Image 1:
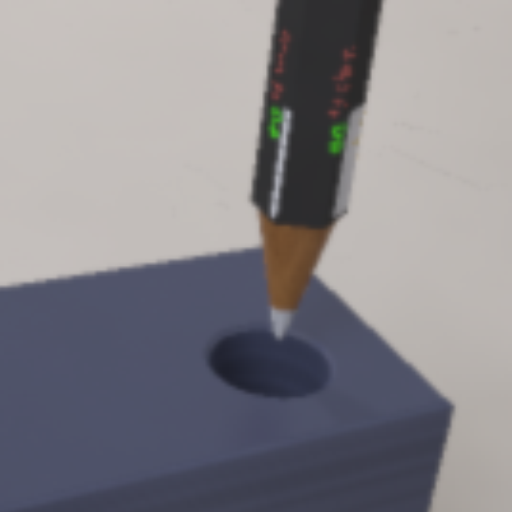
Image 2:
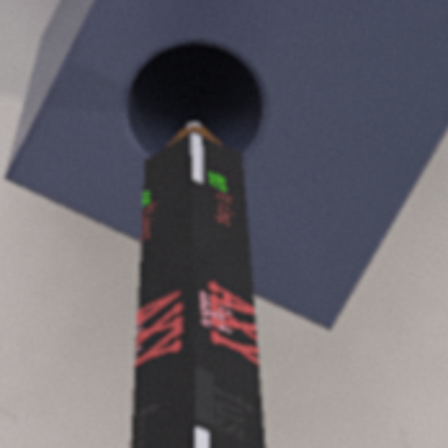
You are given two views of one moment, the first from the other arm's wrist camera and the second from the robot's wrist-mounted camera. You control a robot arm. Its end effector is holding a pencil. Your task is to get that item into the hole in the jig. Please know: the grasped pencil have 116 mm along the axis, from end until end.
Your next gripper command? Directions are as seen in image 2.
It's lined up and straight, so push it straight in.
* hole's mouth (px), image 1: (270, 359)
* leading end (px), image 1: (279, 335)
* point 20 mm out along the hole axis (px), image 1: (296, 202)
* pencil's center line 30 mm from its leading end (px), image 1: (316, 87)
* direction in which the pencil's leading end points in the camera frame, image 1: [-0.12, 0.87, 0.48]
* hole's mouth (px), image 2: (194, 109)
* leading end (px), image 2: (194, 127)
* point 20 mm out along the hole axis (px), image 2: (193, 178)
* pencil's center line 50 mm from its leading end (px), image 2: (197, 336)
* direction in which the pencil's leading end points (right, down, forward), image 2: [-0.02, -0.37, 0.93]
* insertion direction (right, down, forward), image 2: [0.00, -0.37, 0.93]
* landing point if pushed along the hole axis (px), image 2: (194, 118)
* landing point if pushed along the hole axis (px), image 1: (275, 356)
